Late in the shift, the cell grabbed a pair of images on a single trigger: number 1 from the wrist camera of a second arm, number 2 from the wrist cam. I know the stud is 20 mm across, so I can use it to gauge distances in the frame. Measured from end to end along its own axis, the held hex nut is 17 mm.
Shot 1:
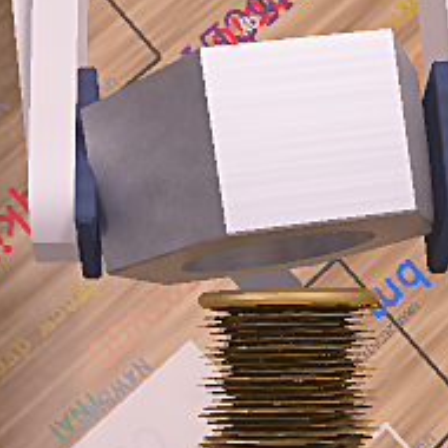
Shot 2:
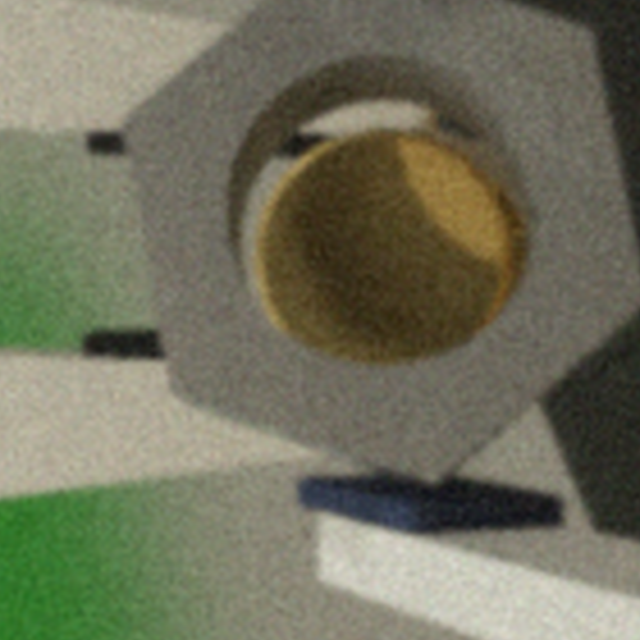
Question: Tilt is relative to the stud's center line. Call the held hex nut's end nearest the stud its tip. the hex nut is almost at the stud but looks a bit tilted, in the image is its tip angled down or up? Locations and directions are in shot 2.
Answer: its tip is angled down.
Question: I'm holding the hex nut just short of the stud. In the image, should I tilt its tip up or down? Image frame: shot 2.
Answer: Up
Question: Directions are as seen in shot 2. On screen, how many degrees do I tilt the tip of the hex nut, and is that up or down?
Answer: 8°, up
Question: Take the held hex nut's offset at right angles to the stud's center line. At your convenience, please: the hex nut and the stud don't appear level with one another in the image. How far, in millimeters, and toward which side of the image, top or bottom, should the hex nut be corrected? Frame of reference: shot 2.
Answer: Toward the bottom, 1.1 mm
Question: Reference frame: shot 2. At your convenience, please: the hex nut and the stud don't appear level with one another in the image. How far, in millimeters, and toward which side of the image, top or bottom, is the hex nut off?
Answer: Toward the top, 1.1 mm
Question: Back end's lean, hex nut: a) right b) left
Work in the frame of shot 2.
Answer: a
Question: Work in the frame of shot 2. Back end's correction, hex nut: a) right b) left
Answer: b
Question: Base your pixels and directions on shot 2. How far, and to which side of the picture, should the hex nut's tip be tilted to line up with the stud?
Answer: 4° to the right
